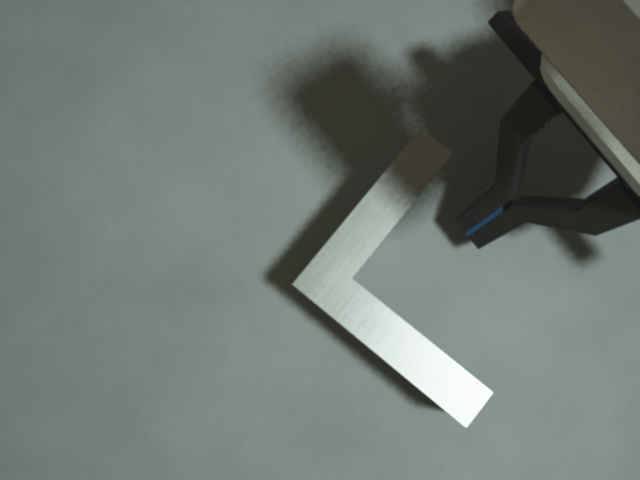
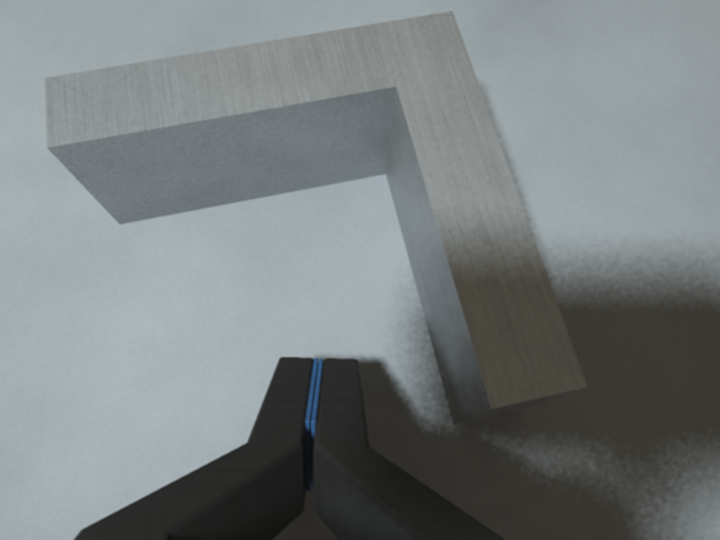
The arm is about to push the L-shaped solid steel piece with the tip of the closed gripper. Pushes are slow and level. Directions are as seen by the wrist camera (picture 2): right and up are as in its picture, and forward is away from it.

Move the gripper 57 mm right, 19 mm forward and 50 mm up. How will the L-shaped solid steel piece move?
It slides, and turns counterclockwise by about 55° (seen from above).

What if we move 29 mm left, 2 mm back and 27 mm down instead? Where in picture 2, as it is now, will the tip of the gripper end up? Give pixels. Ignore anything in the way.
[176, 526]

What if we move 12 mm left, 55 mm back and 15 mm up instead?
[168, 360]
